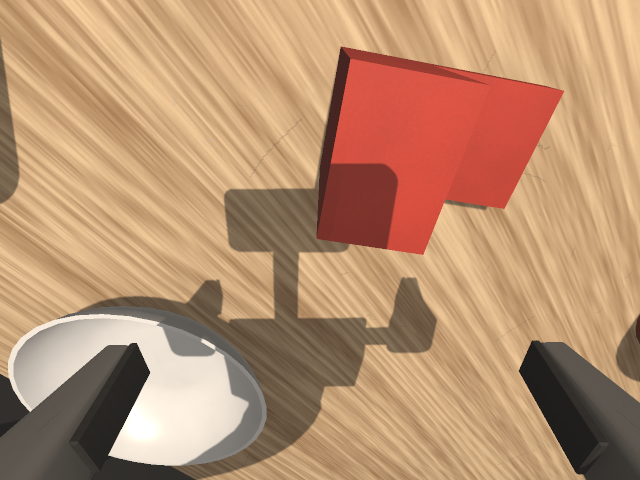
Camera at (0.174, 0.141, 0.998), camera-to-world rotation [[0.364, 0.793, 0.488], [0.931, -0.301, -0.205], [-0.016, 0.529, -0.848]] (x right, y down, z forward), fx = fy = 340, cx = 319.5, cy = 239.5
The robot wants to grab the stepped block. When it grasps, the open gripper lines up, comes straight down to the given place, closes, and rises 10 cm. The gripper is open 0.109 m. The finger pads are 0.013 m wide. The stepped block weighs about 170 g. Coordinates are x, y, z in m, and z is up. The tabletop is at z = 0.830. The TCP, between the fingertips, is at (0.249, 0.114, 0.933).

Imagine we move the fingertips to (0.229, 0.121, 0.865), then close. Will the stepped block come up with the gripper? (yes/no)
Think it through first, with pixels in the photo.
Open fingertips: (200, 192) and (457, 186)
Their height above the table: 0.035 m
Way in: clear.
The fingers overlap it by 0.035 m from their tips.
Width at the pads: 0.040 m
Once gripped, the pads press on it about 10° from head-on.
Weight: about 170 g
Center of mass: (402, 139), 0.026 m horizontally from the middle of where it's gripped
The pads can hold that.
Answer: yes

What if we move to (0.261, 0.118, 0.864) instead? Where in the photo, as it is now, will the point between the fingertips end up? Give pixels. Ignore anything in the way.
(347, 249)

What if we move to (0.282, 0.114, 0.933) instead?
(365, 417)
